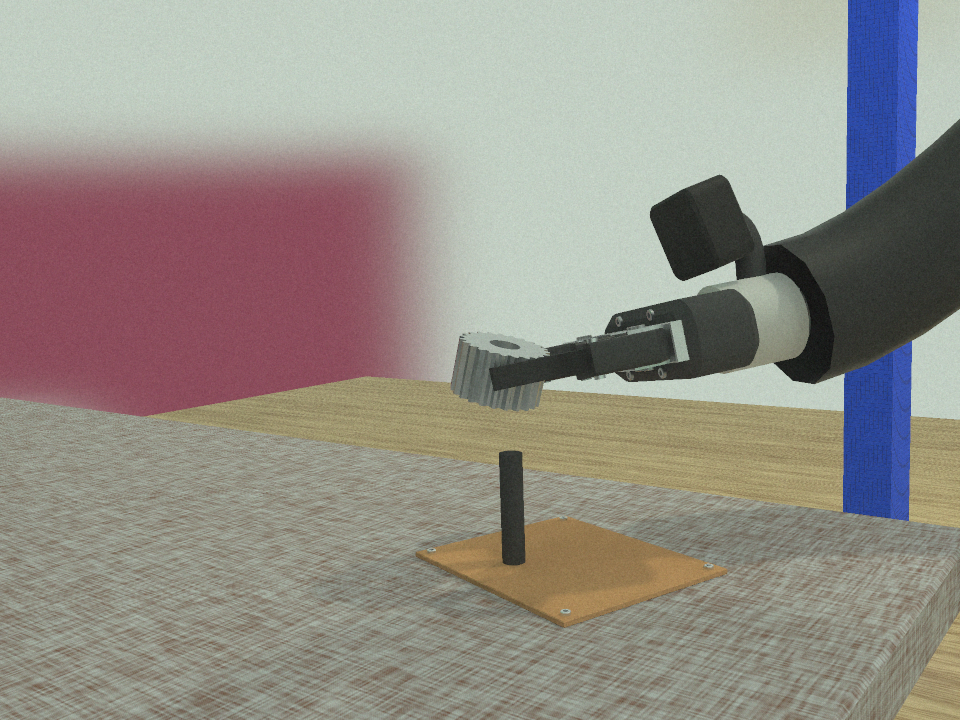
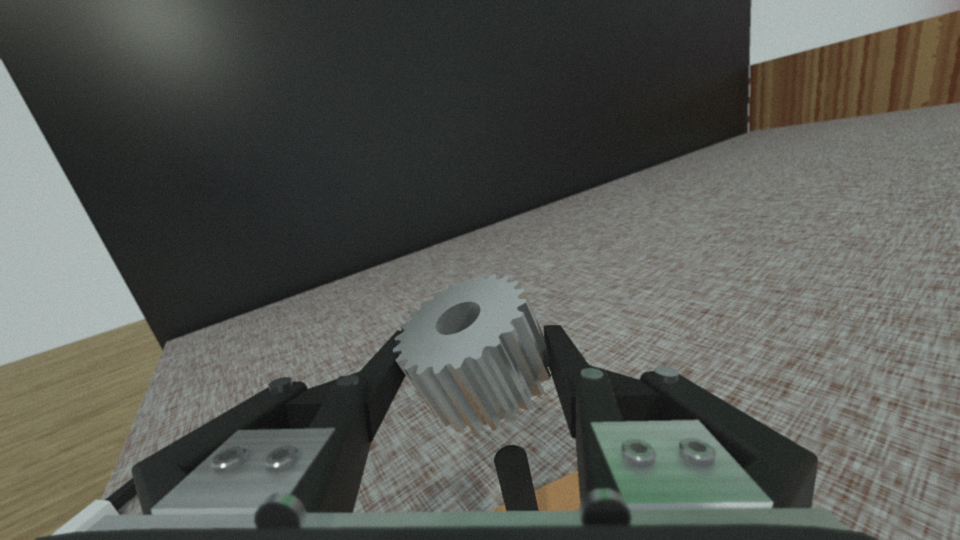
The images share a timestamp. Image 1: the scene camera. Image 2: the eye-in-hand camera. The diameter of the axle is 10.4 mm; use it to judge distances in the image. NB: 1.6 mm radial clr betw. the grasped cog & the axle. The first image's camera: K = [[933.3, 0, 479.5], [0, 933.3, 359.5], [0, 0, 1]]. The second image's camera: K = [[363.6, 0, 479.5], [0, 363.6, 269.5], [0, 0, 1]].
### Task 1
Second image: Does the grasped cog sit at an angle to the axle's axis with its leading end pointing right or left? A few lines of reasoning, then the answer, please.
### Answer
Leading end at x=489, y=374
20 mm back along its center line: x=462, y=325
If it were straight, that would be at x=475, y=315
The difference has a component of 14.9 px left
At about 3.53 px/mm, that's 14.9 / 3.53 = 4.2 mm
Its back end leans asin(4.2 / 20) = 12° that way, so its leading end points right
Final answer: right
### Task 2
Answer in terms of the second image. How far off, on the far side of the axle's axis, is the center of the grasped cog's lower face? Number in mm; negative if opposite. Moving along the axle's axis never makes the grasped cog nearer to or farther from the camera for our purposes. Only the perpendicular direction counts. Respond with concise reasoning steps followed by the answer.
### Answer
The second image: leading end at x=489, y=374, axle at x=510, y=458
The first image: leading end at x=494, y=395, axle at x=510, y=453
Let g be the gap along the axis, d the offset away from the second image's camera, and s the offset to the right in the second image
s ≈ -0.5 mm
In the second image it looks 23.4 mm out along the axis: 0.7 g + 0.72 d = 23.4
In the first image it looks 25.2 mm out along the axis: 0.98 g - 0.09 d + 0.19 s = 25.2
Solving: g = 26.4 mm, d = 6.8 mm
Final answer: 6.8
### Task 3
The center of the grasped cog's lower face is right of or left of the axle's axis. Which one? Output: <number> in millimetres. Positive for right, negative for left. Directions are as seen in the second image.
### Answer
-0.5
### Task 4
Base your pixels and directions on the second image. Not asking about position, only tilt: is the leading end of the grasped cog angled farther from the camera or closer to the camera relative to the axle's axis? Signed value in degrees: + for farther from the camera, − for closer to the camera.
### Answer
8
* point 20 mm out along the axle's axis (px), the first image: x=509, y=408
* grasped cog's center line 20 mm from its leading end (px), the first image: x=503, y=351
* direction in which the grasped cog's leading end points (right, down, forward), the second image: [0.39, 0.81, 0.45]
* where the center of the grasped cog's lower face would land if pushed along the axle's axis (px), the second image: x=505, y=442
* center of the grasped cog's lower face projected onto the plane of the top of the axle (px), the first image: x=496, y=455
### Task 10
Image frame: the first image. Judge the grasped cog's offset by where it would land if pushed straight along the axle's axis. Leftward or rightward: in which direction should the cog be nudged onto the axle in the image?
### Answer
Rightward
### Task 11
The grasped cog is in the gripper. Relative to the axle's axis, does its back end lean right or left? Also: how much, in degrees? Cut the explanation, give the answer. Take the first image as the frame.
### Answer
right, 13°
